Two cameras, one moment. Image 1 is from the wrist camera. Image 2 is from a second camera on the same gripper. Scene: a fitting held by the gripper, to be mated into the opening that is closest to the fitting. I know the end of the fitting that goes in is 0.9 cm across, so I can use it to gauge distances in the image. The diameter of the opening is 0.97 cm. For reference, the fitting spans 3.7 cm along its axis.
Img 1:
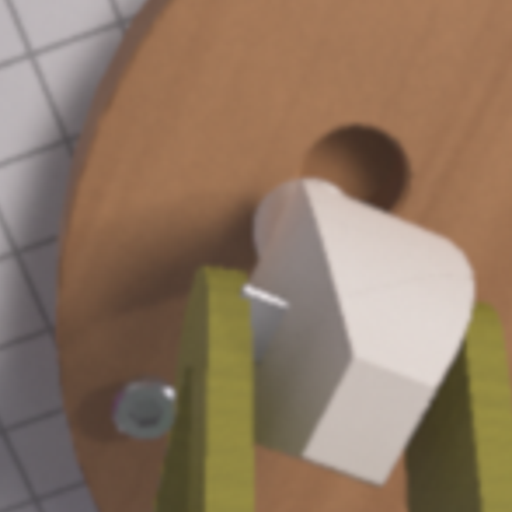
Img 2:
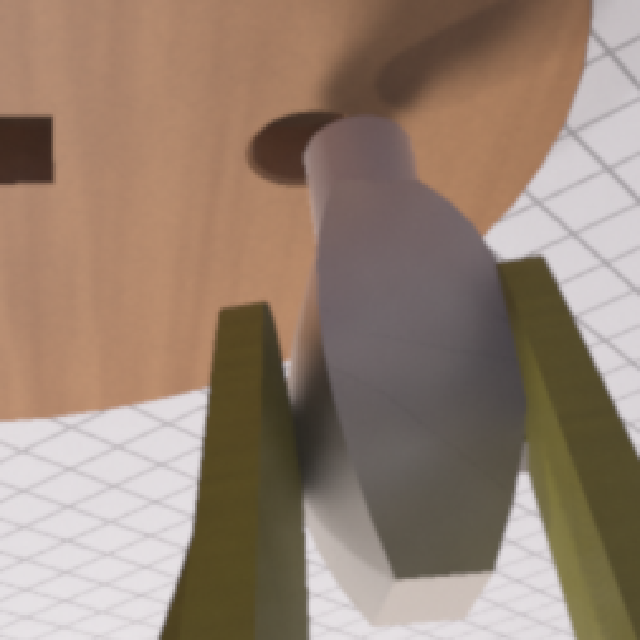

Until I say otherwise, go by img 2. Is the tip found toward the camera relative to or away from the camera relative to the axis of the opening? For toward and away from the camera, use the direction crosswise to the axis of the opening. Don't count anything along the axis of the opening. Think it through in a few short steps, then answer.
Img 2: tip at (358,148), opening at (307,150)
Img 1: tip at (303,225), opening at (353,180)
Let g be the gap along the axis, d the offset away from img 2's camera, and s the offset to the right in img 2
s ≈ 4.3 mm
In img 2 it looks 0.4 mm out along the axis: 0.8 g + 0.61 d - 0.01 s = 0.4
In img 1 it looks 1.8 mm out along the axis: 0.38 g - 0.76 d - 0.52 s = 1.8
Solving: g = 3.3 mm, d = -3.6 mm
Final answer: Toward
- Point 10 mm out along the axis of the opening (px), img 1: (371,222)
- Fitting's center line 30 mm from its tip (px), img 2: (414,497)
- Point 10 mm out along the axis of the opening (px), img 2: (319,247)
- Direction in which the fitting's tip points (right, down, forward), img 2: [-0.14, -0.75, 0.64]
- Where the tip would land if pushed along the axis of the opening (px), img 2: (352,116)
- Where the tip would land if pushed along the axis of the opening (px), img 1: (298,211)
